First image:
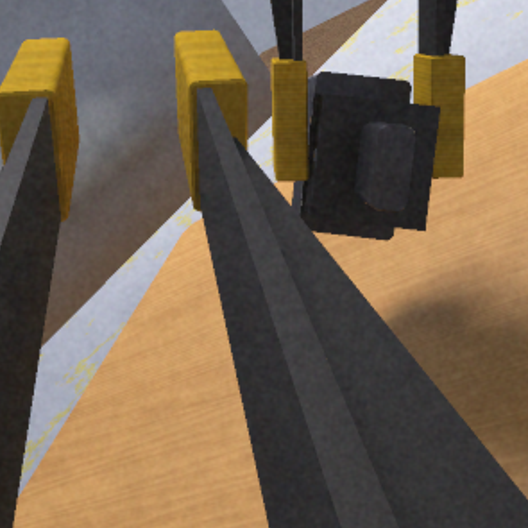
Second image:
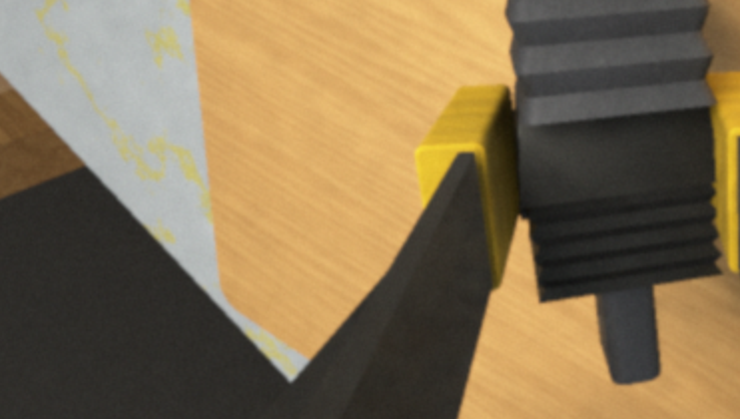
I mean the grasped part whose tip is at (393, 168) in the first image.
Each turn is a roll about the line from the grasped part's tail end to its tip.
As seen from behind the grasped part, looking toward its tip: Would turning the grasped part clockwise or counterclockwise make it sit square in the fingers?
clockwise
